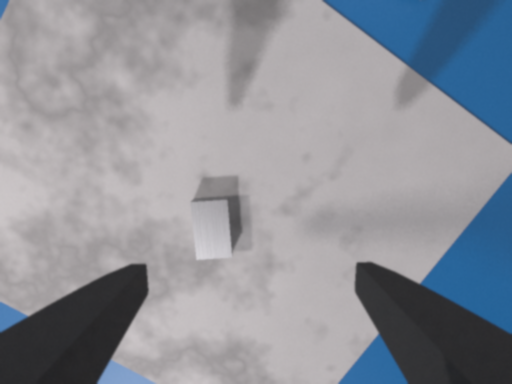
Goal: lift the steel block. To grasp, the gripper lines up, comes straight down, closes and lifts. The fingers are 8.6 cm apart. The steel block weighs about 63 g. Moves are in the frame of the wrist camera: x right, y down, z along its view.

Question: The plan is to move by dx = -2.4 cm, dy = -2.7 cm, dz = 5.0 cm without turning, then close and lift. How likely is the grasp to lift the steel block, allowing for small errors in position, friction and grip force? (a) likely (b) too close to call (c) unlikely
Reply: b
